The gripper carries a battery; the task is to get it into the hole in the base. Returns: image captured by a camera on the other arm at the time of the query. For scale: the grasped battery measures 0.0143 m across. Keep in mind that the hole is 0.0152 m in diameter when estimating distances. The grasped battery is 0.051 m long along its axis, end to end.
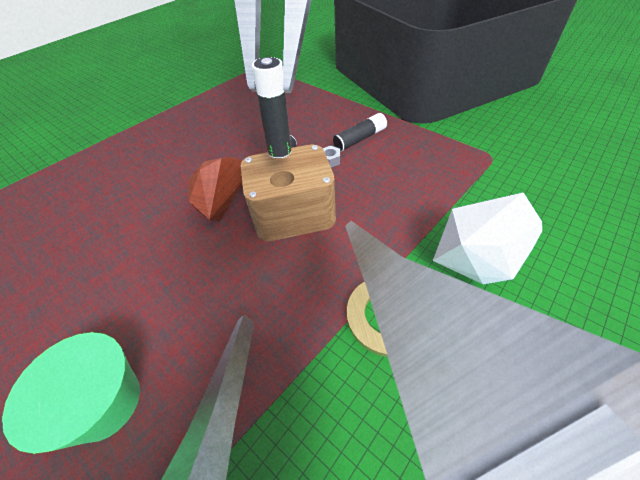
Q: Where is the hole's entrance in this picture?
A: (282, 178)

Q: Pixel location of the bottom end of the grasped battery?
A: (279, 151)

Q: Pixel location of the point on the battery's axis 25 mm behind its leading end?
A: (273, 112)

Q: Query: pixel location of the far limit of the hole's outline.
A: (280, 171)

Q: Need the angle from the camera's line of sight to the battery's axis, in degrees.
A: 55

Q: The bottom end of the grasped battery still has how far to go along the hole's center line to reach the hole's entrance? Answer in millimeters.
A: 15.0 mm

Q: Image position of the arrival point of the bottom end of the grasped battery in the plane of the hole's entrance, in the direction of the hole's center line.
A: (283, 171)

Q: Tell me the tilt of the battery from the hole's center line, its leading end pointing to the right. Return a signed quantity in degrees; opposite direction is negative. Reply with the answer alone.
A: -2

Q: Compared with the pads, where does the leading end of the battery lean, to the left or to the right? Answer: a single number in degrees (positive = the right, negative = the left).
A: 0

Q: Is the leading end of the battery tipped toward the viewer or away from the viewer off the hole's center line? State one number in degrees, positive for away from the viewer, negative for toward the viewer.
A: 1

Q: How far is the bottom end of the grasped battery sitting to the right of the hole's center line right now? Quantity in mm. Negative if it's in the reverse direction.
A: 1.7

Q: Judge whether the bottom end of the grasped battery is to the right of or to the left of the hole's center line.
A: Right

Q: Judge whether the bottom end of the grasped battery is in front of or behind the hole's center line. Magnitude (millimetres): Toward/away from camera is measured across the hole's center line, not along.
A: 7.0 mm behind

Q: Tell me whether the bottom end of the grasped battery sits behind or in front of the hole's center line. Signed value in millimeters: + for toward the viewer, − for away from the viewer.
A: -7.0
